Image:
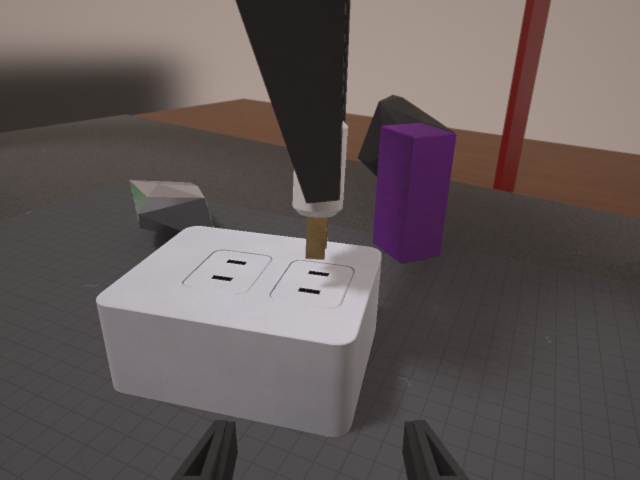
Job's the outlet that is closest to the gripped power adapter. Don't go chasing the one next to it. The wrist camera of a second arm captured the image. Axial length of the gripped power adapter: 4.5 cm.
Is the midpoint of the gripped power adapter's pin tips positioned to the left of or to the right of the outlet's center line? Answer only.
Right
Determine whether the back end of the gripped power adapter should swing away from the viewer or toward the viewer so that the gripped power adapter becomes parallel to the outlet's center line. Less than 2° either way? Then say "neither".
Toward
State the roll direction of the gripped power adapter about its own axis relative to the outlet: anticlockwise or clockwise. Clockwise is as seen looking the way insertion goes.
Anticlockwise
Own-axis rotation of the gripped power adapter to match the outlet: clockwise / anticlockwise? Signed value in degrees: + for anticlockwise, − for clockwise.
-10.0
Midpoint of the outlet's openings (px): (314, 281)
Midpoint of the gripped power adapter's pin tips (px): (316, 253)
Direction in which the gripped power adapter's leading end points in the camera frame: [-0.05, 0.96, 0.27]
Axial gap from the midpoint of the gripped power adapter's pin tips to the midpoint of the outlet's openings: 10.6 mm
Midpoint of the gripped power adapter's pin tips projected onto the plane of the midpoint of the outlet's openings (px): (315, 281)
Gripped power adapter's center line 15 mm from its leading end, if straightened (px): (317, 212)
